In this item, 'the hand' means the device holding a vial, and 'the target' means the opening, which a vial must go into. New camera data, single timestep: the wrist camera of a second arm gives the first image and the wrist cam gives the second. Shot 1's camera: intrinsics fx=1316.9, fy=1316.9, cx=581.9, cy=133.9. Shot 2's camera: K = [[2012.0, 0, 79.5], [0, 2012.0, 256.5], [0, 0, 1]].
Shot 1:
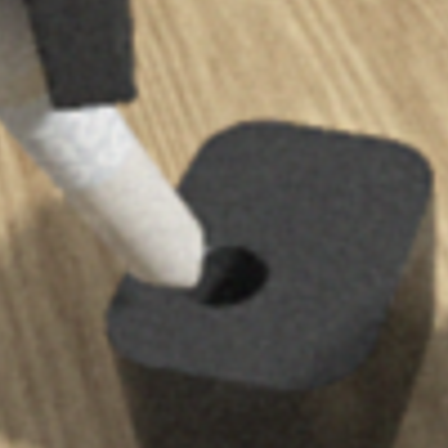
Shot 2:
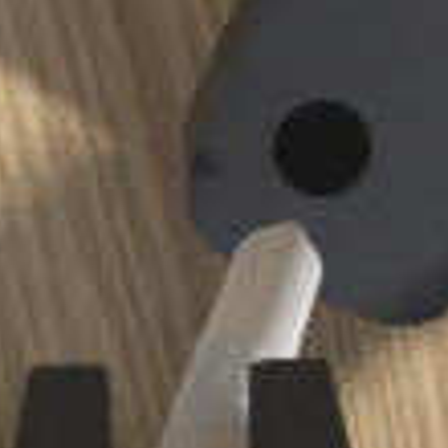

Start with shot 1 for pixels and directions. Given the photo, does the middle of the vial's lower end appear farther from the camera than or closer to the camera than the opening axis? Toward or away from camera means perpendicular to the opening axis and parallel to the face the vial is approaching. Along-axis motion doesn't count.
closer
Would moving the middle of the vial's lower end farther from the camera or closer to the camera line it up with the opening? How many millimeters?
farther, 7.4 mm
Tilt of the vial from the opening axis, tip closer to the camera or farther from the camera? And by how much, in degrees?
farther, 12°
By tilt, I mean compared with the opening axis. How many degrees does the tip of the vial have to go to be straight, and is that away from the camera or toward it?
12°, toward the camera
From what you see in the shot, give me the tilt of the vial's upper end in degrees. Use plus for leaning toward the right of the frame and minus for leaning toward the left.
-14°
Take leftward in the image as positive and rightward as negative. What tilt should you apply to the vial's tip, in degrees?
14°
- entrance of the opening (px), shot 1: (224, 274)
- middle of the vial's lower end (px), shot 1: (188, 279)
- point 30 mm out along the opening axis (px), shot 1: (196, 113)
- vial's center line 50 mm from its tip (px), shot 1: (14, 59)
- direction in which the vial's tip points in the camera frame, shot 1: [0.10, 0.53, 0.84]
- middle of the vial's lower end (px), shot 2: (290, 230)
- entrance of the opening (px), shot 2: (321, 149)
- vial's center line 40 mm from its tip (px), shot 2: (223, 416)
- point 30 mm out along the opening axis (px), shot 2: (343, 212)
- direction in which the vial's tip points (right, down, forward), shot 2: [0.25, -0.47, 0.84]
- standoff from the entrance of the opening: 8.3 mm
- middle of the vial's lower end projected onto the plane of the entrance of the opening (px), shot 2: (285, 212)
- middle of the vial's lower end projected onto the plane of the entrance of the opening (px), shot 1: (197, 320)
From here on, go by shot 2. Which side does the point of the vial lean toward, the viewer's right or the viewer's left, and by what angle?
The viewer's right, 13°
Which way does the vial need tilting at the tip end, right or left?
Left
